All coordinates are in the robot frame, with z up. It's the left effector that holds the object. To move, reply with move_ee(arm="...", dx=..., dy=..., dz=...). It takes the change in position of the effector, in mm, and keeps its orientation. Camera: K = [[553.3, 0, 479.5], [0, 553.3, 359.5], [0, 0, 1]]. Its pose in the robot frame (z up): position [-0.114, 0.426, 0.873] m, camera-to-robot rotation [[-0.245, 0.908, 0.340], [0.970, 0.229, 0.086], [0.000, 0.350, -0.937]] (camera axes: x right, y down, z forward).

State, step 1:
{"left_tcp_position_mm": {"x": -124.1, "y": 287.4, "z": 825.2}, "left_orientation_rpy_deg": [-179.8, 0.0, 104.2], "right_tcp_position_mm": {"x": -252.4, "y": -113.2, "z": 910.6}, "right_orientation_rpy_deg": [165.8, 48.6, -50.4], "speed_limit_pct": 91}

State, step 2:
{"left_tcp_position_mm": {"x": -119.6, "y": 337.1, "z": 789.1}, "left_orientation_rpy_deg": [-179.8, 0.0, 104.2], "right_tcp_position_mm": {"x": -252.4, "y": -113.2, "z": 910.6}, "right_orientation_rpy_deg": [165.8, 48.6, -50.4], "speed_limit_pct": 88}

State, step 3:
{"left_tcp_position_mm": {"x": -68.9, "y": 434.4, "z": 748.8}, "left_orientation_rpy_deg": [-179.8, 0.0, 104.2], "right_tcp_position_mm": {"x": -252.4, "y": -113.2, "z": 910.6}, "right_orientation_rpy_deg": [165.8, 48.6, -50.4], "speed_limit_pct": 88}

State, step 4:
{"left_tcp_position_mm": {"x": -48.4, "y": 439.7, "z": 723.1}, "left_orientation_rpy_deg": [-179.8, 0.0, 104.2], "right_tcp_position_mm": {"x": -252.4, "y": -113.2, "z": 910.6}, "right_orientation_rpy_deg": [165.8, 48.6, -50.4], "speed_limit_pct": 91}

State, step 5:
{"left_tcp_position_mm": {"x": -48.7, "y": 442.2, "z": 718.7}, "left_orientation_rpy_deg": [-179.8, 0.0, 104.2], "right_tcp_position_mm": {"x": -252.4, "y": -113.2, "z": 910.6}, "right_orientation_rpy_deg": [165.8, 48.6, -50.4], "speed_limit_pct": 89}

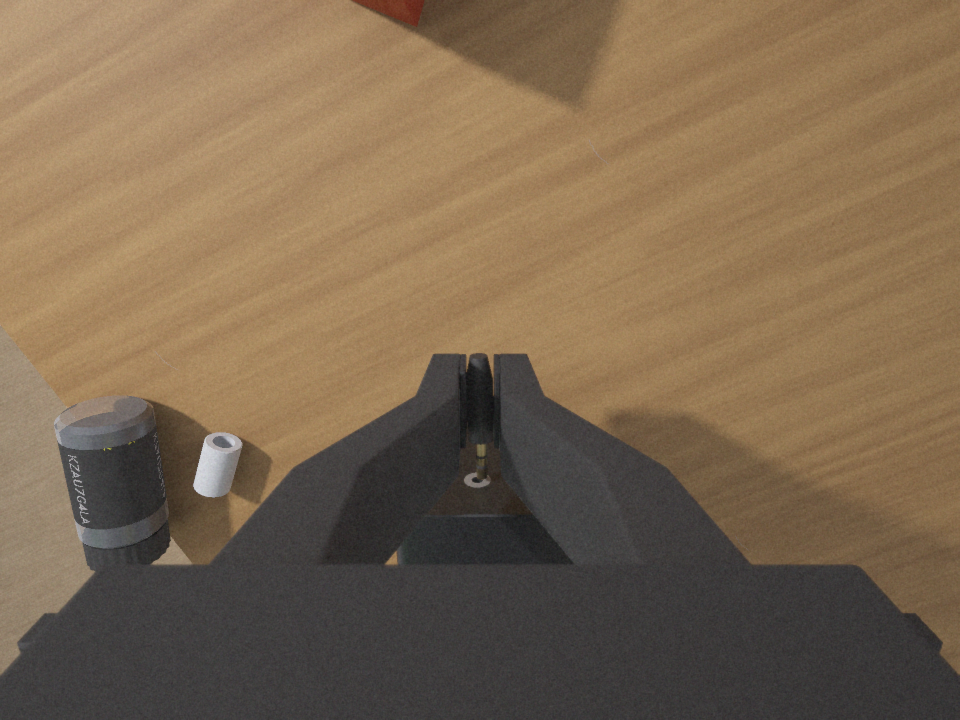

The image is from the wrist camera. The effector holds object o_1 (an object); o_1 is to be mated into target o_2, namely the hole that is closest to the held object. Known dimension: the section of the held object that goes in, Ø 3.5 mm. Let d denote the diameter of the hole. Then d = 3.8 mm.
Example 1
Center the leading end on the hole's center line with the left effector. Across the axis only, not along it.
move_ee(arm="left", dx=0.4, dy=-1.5, dz=-1.6)
